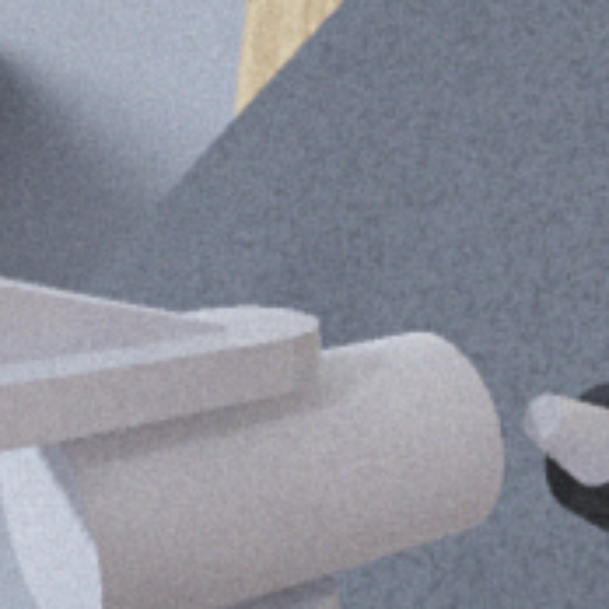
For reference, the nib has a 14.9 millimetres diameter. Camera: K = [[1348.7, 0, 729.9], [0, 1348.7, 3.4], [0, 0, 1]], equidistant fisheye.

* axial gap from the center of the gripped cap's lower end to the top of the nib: 5.4 mm
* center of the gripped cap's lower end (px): (437, 431)
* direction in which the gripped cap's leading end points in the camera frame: [0.62, 0.00, 0.78]
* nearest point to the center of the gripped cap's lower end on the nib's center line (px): (502, 395)
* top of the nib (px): (542, 416)
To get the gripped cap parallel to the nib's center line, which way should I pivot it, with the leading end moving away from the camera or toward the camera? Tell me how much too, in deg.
toward, 6°
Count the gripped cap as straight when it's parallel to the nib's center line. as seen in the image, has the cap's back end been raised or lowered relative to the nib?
it's been lowered.
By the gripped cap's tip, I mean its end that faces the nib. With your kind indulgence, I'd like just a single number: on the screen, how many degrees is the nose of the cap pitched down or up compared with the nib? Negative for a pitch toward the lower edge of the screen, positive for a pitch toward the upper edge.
+33°
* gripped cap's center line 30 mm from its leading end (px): (135, 507)
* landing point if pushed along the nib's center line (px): (478, 451)
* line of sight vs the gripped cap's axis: 54°
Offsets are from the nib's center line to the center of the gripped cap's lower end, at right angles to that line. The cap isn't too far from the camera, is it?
Yes, it is.
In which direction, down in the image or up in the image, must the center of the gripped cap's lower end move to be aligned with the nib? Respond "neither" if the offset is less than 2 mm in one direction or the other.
up
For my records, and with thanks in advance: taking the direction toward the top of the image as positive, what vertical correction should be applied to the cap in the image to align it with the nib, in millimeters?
+5.5 mm
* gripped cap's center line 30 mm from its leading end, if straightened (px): (168, 286)
